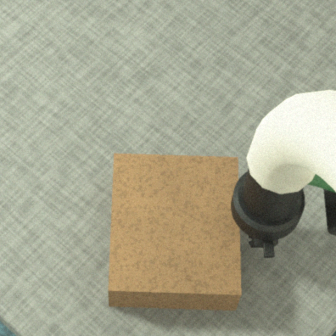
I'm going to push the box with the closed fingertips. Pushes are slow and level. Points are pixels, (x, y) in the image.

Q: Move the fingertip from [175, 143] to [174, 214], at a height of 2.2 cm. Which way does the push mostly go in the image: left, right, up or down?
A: down

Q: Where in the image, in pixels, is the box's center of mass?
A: [174, 231]

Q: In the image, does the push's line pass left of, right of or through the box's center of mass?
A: Through it

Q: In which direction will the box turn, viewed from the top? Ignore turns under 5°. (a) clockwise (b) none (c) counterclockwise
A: b
